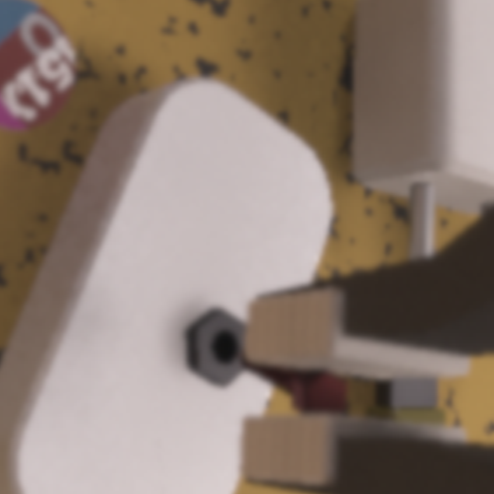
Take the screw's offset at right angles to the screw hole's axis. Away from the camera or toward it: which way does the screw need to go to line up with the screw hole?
away
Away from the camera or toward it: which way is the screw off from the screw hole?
toward
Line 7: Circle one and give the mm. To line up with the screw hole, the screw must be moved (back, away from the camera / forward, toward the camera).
Back, away from the camera, 5 mm
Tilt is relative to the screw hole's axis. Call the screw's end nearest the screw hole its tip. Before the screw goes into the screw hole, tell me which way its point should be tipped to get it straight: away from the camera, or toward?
Toward
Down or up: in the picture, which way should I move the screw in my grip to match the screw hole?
up
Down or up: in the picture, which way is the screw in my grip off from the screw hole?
down
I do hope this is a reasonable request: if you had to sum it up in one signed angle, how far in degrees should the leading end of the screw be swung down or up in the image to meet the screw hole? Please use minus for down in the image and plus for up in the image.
-14.2°
